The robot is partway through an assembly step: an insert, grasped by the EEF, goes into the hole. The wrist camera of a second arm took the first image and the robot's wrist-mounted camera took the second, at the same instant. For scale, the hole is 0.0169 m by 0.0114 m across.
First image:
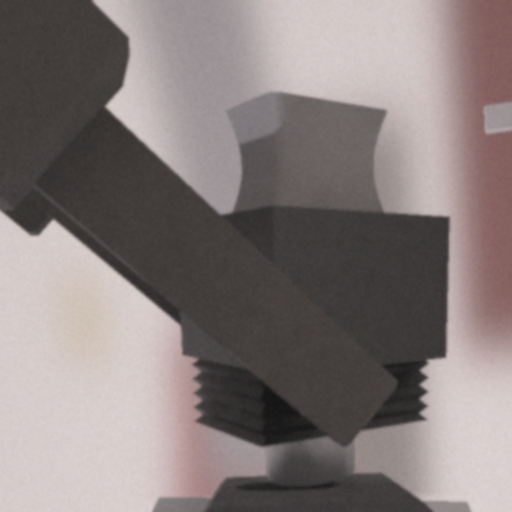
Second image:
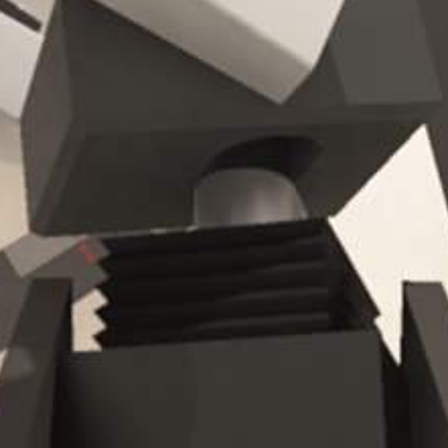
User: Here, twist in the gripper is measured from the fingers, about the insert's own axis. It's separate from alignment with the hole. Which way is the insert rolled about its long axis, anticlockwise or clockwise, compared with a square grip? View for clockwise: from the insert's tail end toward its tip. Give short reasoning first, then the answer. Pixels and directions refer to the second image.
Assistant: Across its tip, its midline runs from (206, 200) to (295, 191)
Square in the fingers, that would run from (204, 195) to (297, 196)
So it's rolled about 16° anticlockwise
Final answer: Anticlockwise

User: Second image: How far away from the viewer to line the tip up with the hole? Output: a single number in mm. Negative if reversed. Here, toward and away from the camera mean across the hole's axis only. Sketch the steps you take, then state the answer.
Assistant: The second image: tip at (250, 195), hole at (258, 168)
The first image: tip at (311, 475), hole at (288, 485)
Let g be the gap along the axis, d the offset away from the second image's camera, and s the offset to the right in the second image
s ≈ -1.4 mm
In the second image it looks 2.9 mm out along the axis: 0.94 g + 0.34 d = 2.9
In the first image it looks 4.0 mm across the axis (right is positive): 0.93 d - 0.36 s = 4.0
Solving: g = 1.7 mm, d = 3.8 mm
Final answer: -3.8

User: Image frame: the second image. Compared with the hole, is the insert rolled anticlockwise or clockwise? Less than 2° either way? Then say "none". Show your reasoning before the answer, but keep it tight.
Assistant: Across its tip, its midline runs from (206, 200) to (295, 191)
Matched to the hole, that would run from (205, 190) to (294, 200)
So it's rolled about 30° anticlockwise
Final answer: Anticlockwise

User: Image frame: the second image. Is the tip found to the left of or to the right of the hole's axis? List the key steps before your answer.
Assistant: Tip at (250, 195), hole at (258, 168)
Gap along the axis ≈ 1.7 mm
Pushed straight in, it lands at (248, 181)
Its miss has a component of 12.2 px to the left
Scale that way ≈ 8.87 px/mm
Offset = 12.2 / 8.87 = 1.4 mm
Final answer: Left

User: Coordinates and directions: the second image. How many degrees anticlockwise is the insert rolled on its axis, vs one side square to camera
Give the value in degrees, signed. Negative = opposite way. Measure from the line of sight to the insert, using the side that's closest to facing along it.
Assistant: 14

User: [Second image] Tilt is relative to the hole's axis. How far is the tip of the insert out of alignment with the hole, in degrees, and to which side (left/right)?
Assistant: 9 degrees, right

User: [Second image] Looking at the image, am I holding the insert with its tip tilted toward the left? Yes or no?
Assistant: No

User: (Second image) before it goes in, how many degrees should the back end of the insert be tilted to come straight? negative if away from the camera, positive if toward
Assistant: -3°

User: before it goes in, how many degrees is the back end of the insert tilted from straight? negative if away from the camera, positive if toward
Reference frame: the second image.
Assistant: +3°

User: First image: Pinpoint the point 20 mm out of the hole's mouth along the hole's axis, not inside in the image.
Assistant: (286, 370)

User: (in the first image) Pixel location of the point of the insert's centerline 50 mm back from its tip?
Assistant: (307, 175)

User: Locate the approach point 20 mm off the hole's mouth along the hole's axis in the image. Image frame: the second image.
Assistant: (291, 349)

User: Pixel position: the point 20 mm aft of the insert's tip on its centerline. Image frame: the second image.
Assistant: (251, 376)

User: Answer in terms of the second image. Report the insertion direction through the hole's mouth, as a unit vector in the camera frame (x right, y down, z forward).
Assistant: [-0.16, -0.86, 0.49]

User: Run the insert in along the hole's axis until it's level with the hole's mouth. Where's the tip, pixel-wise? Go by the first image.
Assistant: (311, 484)

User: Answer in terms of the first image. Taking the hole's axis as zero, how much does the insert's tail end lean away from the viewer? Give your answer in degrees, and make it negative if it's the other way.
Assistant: -10

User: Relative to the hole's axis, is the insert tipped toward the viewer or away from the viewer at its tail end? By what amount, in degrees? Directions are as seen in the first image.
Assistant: Toward, 10°
